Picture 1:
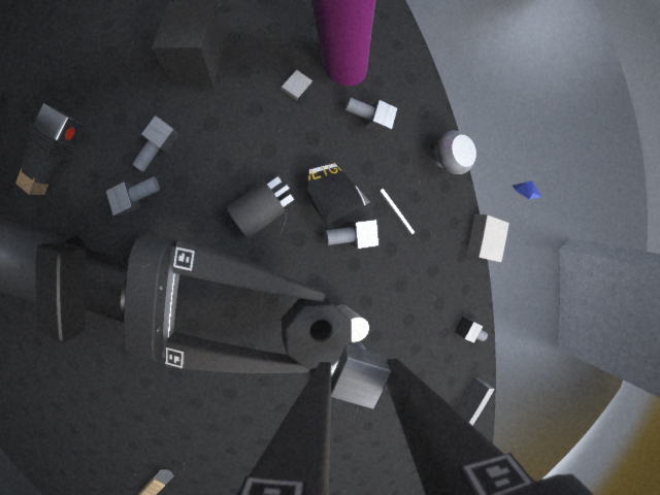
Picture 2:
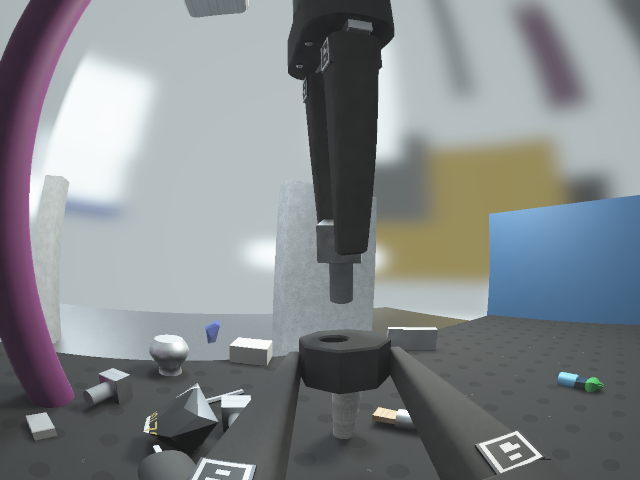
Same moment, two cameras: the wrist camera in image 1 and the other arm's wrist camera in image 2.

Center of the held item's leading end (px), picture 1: (354, 351)
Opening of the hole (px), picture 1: (321, 330)
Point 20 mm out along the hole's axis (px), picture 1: (328, 340)
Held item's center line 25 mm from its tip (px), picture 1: (357, 365)
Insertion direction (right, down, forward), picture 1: [-0.27, -0.08, 0.96]
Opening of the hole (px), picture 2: (333, 338)
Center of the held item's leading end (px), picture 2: (341, 299)
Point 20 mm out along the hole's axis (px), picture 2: (333, 306)
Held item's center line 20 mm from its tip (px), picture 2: (341, 271)
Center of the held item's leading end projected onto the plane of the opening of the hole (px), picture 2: (341, 331)
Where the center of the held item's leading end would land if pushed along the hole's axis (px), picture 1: (344, 340)
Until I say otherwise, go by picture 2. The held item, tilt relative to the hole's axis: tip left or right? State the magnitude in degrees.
0.0°
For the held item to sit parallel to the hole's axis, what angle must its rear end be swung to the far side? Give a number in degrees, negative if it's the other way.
17.9
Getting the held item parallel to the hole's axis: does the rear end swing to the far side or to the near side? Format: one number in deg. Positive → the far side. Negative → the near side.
17.9
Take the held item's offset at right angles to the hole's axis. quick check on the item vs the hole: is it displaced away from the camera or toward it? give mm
away from the camera, 21.3 mm
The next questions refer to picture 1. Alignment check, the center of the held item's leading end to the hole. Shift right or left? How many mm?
Left, 19.3 mm
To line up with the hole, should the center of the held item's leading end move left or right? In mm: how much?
Left, 19.3 mm
